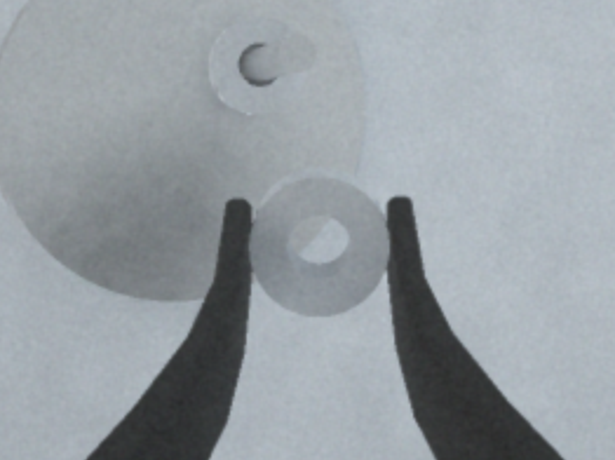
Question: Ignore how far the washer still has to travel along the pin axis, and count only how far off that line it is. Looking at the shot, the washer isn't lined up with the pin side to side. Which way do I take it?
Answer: Left
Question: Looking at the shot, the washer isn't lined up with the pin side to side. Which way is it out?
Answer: Right
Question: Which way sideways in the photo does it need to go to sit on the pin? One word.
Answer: left
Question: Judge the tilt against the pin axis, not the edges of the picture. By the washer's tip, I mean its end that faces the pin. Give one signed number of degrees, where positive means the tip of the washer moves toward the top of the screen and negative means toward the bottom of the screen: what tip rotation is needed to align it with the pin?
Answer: -10
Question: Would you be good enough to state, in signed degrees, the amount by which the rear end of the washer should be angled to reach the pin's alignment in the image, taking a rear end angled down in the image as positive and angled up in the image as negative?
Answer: -10°
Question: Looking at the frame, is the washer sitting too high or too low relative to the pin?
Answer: Too low
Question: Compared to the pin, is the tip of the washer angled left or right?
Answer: Right.
